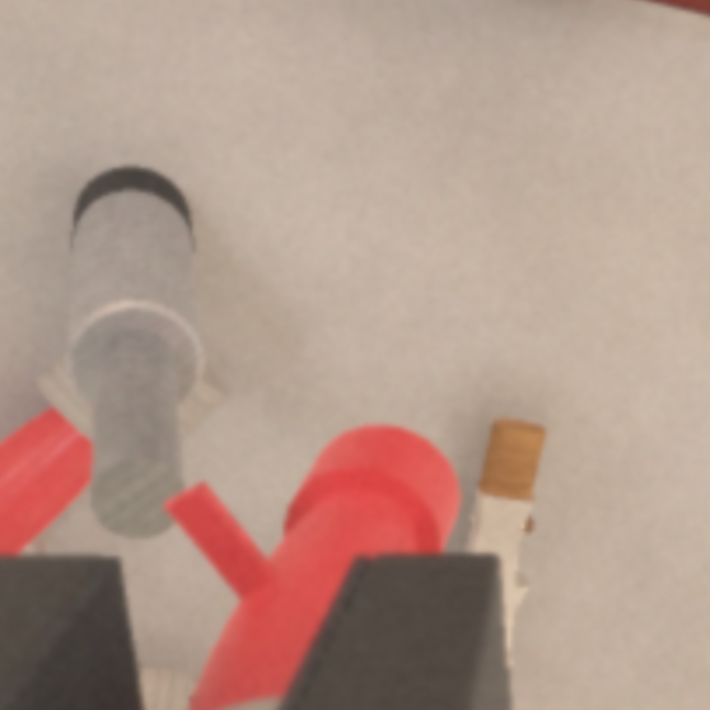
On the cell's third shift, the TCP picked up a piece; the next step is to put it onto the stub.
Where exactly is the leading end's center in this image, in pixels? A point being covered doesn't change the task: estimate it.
(386, 490)

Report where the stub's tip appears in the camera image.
(138, 499)

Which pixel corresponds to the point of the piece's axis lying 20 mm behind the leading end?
(330, 601)

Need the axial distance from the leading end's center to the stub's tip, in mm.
6.2 mm

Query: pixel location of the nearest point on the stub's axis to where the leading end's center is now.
(139, 529)

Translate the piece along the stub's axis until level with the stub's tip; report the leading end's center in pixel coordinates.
(377, 463)

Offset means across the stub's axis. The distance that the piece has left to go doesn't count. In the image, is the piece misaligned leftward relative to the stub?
No

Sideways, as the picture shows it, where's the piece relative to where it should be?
Too far right

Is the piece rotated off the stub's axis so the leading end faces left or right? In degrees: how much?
Right, 18°

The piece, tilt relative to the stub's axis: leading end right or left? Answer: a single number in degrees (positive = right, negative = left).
18
